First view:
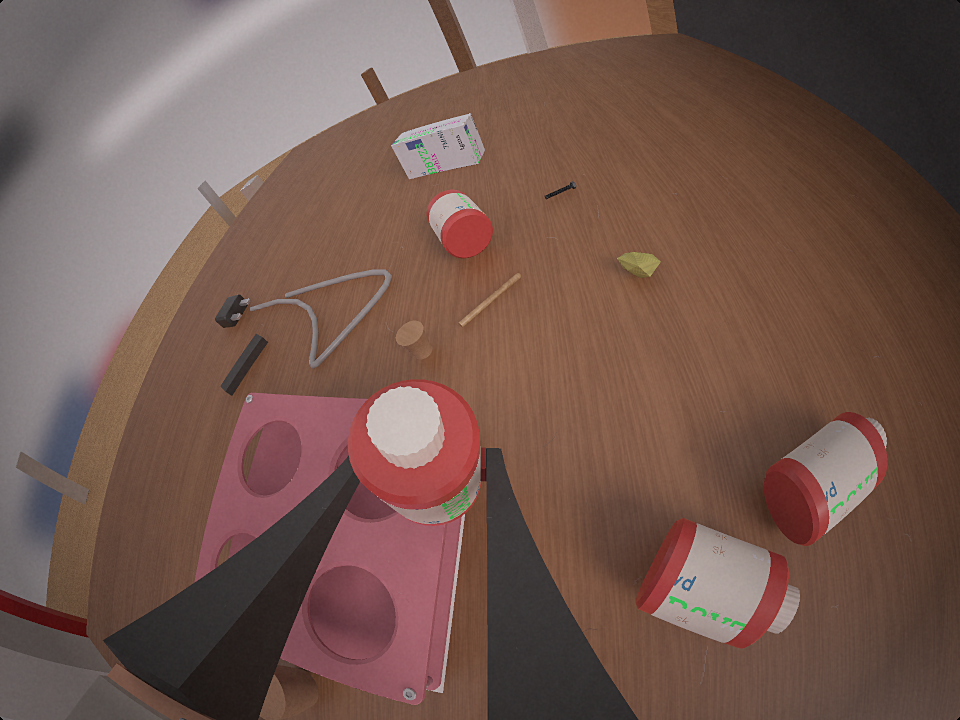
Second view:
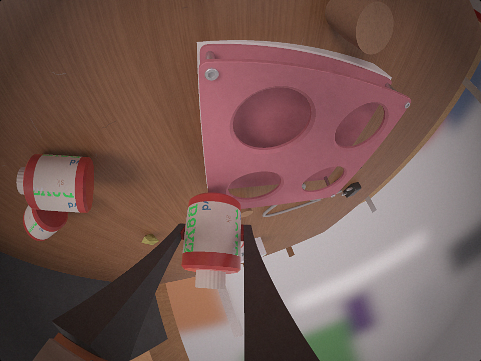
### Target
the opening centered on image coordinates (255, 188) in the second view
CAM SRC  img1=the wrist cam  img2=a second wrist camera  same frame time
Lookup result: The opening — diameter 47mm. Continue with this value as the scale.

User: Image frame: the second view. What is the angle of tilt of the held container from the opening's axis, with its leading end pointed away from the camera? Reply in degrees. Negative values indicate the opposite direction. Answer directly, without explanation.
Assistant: 1
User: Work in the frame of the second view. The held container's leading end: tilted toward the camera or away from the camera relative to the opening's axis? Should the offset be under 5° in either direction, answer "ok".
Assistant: ok
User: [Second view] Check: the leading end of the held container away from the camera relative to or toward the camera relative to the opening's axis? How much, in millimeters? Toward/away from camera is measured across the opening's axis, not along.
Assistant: toward, 8.5 mm
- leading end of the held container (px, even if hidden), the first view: [433, 479]
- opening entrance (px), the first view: [372, 471]
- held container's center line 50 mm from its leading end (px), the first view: [412, 438]
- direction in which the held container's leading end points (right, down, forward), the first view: [0.01, 0.54, 0.84]
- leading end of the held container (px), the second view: [214, 203]
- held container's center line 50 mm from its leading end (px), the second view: [211, 268]
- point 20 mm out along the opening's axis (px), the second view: [260, 209]
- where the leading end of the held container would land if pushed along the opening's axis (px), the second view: [213, 190]
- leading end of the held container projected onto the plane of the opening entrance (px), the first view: [440, 486]
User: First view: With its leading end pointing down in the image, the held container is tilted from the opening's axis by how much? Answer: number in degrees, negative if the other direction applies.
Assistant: -1
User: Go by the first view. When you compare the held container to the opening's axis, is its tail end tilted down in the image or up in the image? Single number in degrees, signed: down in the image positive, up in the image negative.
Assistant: 1
